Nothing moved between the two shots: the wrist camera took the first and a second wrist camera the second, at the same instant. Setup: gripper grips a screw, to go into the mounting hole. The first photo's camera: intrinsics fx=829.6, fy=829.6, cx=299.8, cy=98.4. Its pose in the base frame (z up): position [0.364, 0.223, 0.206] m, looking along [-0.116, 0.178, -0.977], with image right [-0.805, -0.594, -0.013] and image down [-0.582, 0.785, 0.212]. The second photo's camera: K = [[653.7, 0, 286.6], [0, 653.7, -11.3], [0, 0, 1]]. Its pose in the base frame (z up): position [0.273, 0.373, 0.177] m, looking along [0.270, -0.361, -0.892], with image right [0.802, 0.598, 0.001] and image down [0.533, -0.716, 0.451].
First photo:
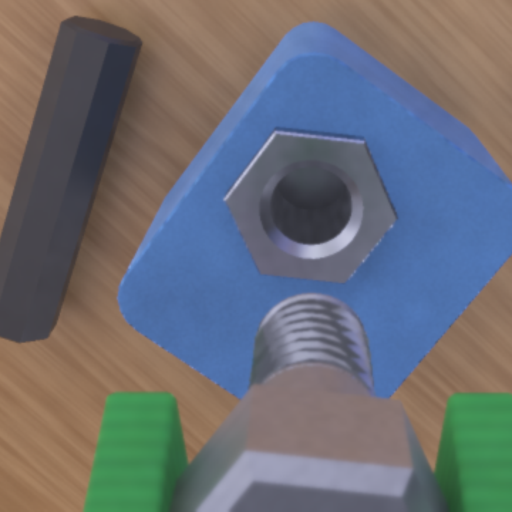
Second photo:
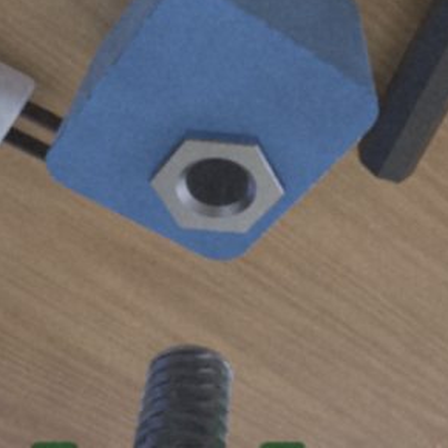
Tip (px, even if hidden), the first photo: (311, 343)
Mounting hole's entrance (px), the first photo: (311, 209)
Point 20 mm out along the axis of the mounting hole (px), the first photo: (311, 249)
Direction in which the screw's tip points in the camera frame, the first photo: [0.01, -0.21, 0.98]
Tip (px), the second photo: (190, 369)
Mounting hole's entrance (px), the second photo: (216, 188)
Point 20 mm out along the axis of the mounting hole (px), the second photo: (208, 253)
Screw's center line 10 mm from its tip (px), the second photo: (182, 426)
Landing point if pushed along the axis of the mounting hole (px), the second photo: (215, 182)
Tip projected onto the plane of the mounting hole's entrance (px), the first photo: (311, 219)
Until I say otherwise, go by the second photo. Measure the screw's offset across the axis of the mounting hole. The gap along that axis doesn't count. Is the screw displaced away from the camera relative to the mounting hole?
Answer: No
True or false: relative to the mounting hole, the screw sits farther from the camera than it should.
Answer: False
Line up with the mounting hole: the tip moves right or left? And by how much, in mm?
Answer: 0 mm
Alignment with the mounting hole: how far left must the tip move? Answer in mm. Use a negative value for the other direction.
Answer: 0
